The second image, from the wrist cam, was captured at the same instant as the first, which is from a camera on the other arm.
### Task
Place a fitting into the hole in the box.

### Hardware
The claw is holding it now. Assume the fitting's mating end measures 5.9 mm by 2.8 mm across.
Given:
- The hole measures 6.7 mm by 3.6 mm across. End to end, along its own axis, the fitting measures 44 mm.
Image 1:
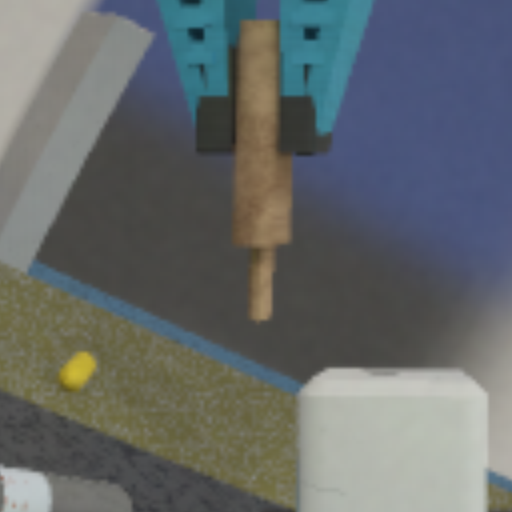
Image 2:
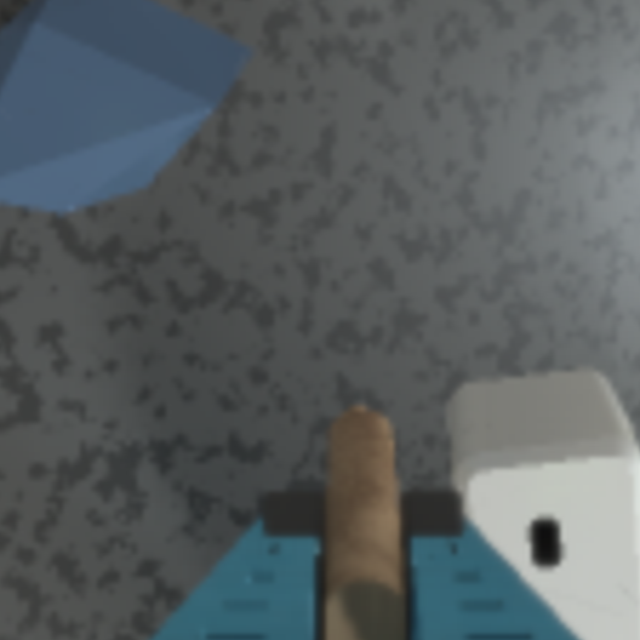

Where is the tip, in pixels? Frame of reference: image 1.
(259, 318)
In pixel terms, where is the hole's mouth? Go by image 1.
(384, 372)
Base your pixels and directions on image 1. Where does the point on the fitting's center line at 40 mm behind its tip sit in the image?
(268, 52)
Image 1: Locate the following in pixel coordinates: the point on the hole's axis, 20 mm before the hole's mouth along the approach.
(385, 221)
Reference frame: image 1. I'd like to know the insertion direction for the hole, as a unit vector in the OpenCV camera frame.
[-0.01, 1.00, 0.07]
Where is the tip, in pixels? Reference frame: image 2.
(358, 427)
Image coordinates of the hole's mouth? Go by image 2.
(545, 543)
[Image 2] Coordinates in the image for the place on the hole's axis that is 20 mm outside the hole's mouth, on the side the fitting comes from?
(560, 613)
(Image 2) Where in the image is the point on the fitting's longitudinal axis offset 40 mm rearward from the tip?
(364, 630)
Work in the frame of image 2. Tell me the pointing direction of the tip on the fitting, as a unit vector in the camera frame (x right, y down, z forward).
[0.03, -0.38, 0.92]
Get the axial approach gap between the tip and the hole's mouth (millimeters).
7.1 mm
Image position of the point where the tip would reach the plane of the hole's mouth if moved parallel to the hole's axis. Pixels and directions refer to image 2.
(361, 409)
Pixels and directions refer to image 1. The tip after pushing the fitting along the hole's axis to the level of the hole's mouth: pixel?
(259, 365)
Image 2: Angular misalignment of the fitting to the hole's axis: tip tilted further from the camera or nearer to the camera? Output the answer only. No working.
Nearer
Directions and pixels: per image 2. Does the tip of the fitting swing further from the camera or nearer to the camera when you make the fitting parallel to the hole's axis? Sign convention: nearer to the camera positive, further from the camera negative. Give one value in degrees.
-9
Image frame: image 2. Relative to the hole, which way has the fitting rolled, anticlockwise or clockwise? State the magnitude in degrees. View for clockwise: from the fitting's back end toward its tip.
Can't tell exactly from this view: somewhere between 17° clockwise and 12° anticlockwise. A closer look or another angle would help.
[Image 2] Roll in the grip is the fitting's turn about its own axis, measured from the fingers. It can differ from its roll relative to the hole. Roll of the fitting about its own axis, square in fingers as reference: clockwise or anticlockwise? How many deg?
Can't tell exactly from this view: somewhere between 16° clockwise and 13° anticlockwise. A closer look or another angle would help.
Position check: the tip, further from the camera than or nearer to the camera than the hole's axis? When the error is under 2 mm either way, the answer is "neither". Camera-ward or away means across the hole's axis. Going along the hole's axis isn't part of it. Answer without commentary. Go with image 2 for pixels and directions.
Nearer
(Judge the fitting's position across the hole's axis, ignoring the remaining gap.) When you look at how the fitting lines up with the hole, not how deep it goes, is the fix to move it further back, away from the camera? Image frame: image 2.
Yes
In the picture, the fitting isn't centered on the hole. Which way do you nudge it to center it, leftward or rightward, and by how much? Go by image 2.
Rightward, 20.0 mm
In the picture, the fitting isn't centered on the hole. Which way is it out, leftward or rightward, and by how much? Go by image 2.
Leftward, 20.0 mm
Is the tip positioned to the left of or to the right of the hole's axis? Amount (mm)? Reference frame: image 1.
Left, 17.6 mm
